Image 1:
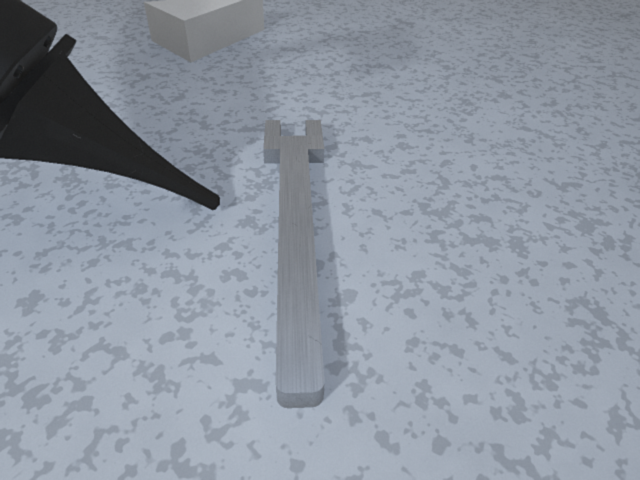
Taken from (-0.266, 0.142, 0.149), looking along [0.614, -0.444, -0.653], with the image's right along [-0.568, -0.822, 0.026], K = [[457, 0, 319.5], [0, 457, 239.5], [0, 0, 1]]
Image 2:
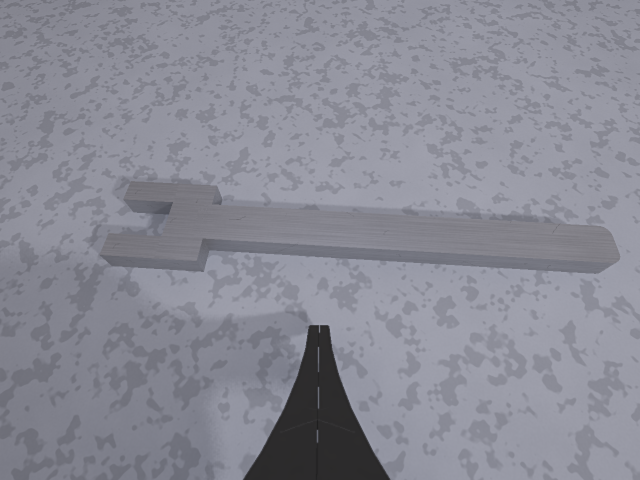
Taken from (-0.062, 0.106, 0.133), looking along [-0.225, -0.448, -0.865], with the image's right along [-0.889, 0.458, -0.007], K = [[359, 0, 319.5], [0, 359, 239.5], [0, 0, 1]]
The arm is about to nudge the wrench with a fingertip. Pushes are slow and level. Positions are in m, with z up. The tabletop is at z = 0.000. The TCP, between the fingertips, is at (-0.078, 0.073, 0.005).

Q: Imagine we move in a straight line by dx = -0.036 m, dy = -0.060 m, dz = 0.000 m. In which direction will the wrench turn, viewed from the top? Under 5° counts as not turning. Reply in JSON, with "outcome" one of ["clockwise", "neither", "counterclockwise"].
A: {"outcome": "clockwise"}
